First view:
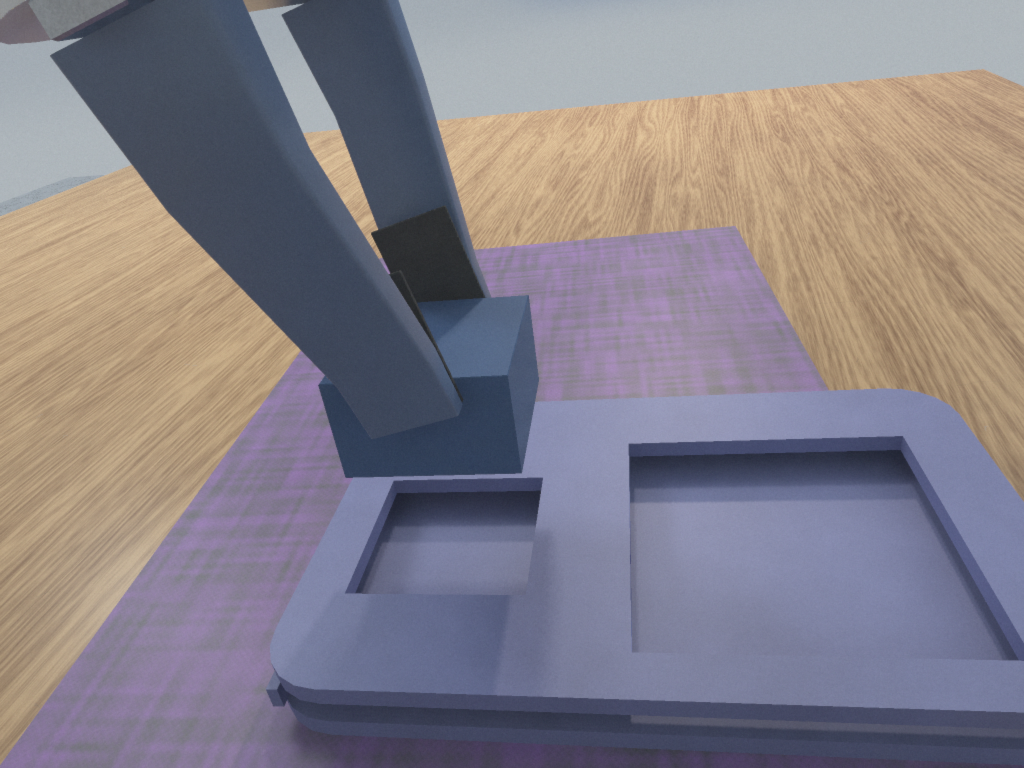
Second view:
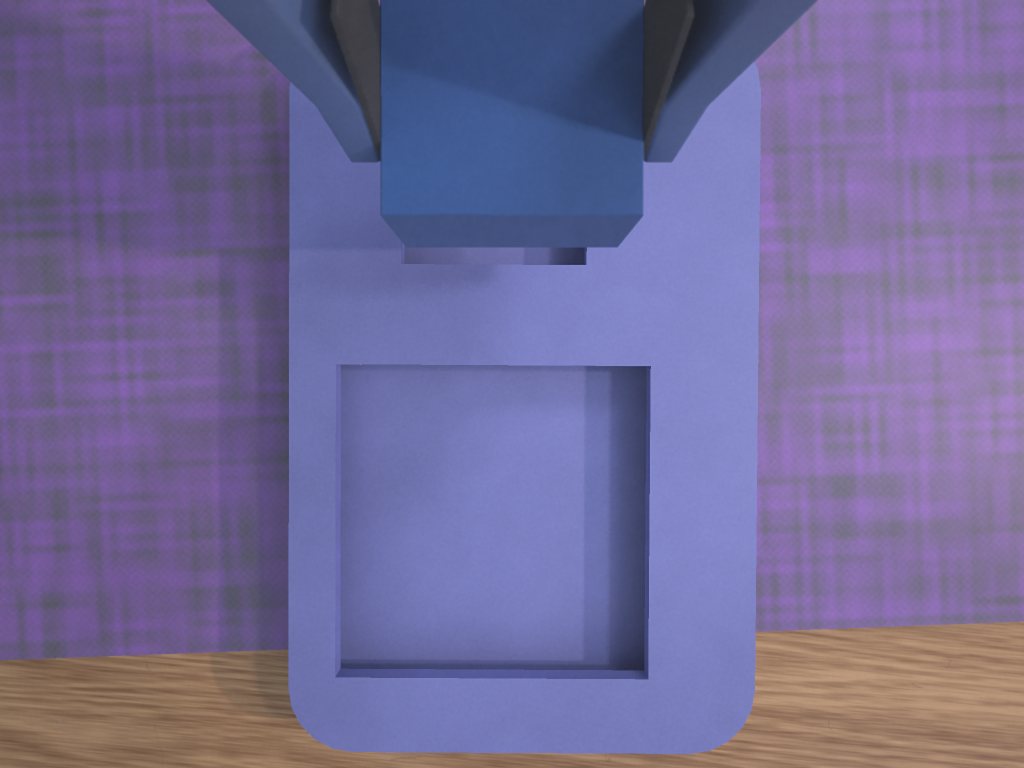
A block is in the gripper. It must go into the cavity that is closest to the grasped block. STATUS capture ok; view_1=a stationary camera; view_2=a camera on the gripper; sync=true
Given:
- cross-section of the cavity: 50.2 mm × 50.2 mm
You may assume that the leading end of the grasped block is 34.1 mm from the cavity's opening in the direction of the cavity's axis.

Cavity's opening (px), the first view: (451, 530)
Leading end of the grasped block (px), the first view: (449, 425)
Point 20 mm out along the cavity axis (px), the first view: (440, 477)
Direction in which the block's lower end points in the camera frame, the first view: [0.12, 0.86, 0.49]
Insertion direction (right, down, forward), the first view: [0.12, 0.86, 0.49]
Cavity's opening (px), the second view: (494, 171)
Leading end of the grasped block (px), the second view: (511, 141)
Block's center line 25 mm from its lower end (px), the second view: (512, 90)
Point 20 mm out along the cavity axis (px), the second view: (492, 144)
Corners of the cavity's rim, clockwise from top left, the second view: (401, 77), (587, 78), (586, 265), (401, 264)
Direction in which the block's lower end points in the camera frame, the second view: [0.00, -0.01, 1.00]
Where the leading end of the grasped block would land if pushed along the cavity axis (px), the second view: (511, 187)
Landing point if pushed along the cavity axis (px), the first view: (468, 520)

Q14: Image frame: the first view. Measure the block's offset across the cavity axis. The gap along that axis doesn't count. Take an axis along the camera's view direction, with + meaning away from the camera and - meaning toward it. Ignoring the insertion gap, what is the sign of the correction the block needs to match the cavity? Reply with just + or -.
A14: -

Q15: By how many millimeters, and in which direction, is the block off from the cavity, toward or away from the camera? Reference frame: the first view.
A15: 3.2 mm away from the camera

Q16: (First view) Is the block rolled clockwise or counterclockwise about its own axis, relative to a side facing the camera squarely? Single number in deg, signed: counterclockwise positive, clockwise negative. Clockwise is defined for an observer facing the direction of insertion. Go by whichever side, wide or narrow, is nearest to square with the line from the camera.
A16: -17

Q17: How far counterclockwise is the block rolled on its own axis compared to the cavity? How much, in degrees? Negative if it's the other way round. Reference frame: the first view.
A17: 0
